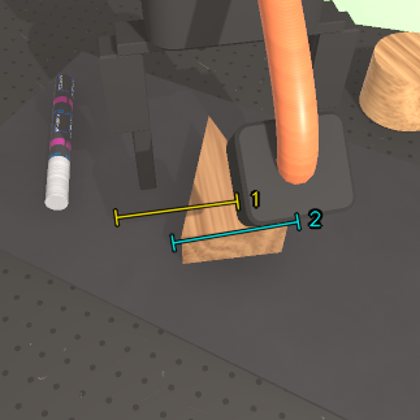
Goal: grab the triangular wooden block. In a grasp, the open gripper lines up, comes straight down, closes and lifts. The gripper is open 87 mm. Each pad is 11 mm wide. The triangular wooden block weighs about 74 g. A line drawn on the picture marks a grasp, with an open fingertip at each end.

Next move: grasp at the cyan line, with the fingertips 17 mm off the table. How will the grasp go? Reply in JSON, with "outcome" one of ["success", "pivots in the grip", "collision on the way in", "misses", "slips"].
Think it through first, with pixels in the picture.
Open fingertips: (173, 243) and (298, 221)
Way in: clear.
The fingers overlap it by 15 mm from their tips.
Width at the pads: 66 mm
Once gripped, the pads press on it about 15° from head-on.
Weight: about 74 g
Center of mass: (224, 202), 29 mm horizontally from the middle of where it's gripped
The pads can hold that.
Answer: {"outcome": "success"}
